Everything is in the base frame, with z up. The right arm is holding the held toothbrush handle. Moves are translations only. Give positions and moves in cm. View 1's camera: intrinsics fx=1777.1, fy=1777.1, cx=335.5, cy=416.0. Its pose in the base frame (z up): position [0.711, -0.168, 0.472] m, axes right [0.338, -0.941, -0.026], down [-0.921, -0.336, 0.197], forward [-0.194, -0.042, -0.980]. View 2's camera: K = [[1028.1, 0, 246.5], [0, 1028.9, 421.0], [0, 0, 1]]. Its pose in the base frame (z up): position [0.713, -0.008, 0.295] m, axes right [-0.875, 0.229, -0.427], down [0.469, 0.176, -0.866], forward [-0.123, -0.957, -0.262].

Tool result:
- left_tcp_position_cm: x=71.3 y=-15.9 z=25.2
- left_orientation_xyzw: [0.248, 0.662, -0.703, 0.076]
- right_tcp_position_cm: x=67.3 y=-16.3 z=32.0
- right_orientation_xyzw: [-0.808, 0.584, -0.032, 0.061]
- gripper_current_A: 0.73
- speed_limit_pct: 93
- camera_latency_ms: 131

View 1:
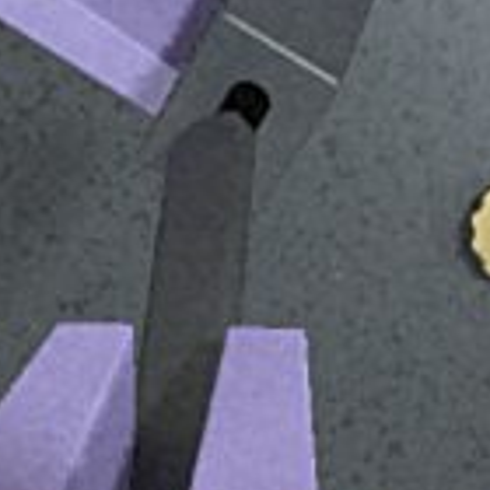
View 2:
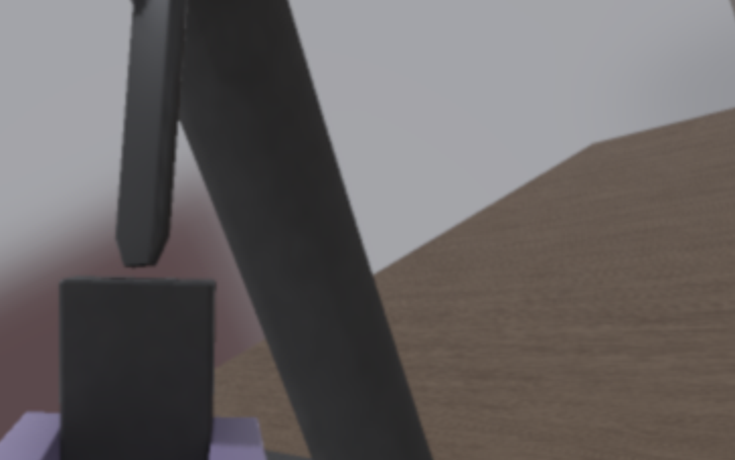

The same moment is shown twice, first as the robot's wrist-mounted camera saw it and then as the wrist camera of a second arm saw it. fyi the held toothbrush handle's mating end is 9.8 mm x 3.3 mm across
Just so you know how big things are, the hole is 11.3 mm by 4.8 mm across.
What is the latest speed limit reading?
93%
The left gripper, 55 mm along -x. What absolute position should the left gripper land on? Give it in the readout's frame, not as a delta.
x=65.8 y=-15.9 z=25.2
